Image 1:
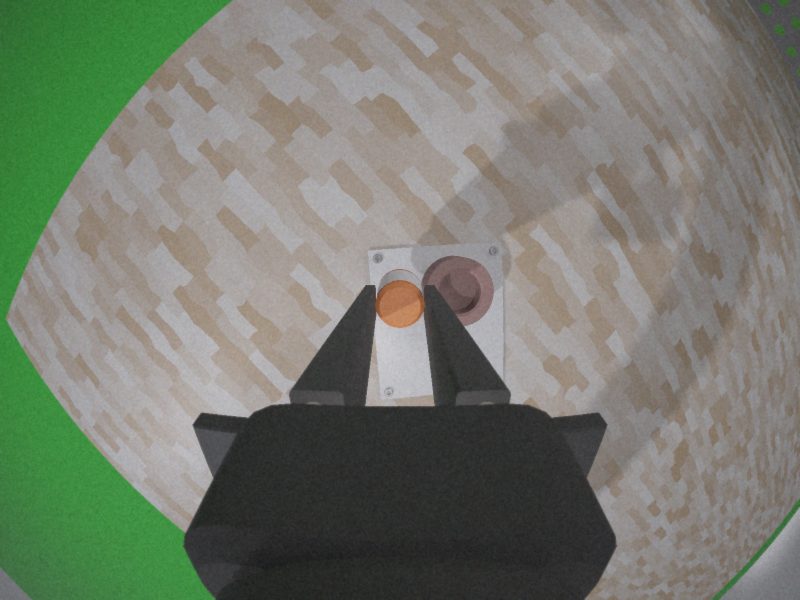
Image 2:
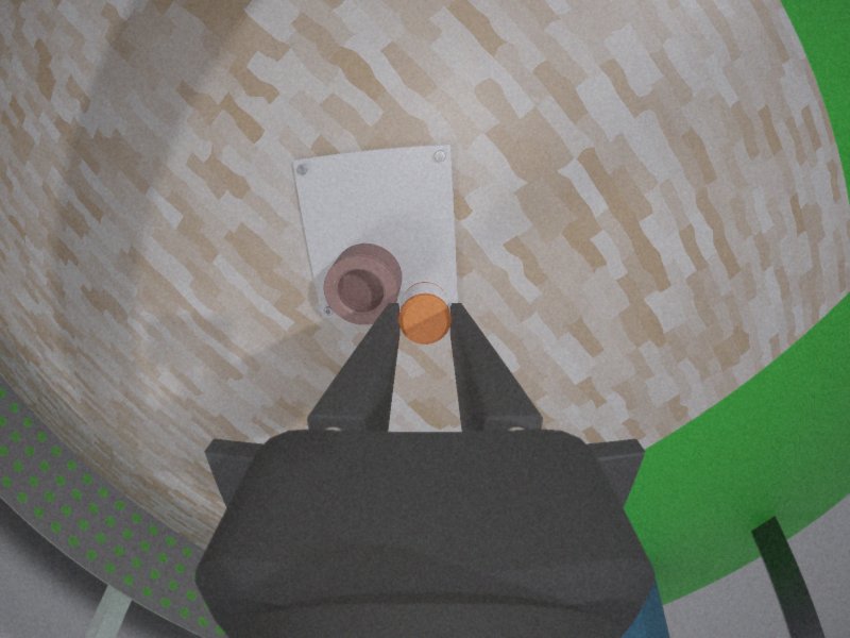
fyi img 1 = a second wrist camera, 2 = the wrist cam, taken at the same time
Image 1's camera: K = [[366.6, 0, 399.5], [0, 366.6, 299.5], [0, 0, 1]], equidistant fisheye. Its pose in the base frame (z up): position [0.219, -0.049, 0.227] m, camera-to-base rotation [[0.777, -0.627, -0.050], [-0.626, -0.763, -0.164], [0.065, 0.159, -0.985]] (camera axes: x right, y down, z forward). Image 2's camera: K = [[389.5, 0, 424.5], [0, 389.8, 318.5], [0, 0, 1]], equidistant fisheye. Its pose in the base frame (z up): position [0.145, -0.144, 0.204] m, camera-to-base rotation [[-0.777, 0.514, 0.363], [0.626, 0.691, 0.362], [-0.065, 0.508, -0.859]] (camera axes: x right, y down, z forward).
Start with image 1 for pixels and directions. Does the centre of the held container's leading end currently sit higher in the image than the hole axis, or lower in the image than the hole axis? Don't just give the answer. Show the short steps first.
Leading end at (400, 288), hole at (460, 292)
Gap along the axis ≈ 4.1 mm
Pushed straight in, it lands at (399, 287)
Its miss has a component of 5.2 px up in the image
Scale that way ≈ 1.76 px/mm
Offset = 5.2 / 1.76 = 3.0 mm
Final answer: Higher

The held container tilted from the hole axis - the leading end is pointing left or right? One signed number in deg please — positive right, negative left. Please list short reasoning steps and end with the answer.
Leading end at (400, 288)
20 mm back along its center line: (400, 301)
If it were straight, that would be at (402, 294)
The difference has a component of 2.6 px left
At about 2.02 px/mm, that's 2.6 / 2.02 = 1.3 mm
Its back end leans asin(1.3 / 20) = 4° that way, so its leading end points right
Final answer: +4

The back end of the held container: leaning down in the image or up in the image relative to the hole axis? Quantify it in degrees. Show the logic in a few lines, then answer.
Leading end at (400, 288)
20 mm back along its center line: (400, 301)
If it were straight, that would be at (402, 294)
The difference has a component of 7.4 px down in the image
At about 2.0 px/mm, that's 7.4 / 2.0 = 3.7 mm
Its back end leans asin(3.7 / 20) = 11° that way, so its leading end points up in the image
Final answer: Down, 11°

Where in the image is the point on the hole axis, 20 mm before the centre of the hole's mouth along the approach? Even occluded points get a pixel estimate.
(469, 297)

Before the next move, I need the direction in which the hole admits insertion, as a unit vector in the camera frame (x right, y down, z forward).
[-0.07, -0.16, 0.99]

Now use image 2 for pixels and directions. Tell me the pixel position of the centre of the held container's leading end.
(424, 303)

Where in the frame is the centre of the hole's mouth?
(359, 292)

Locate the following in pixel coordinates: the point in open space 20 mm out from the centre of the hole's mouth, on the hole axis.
(351, 311)

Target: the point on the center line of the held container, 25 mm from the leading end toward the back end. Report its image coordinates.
(424, 319)

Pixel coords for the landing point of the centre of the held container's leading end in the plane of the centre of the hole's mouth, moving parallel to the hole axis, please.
(425, 299)
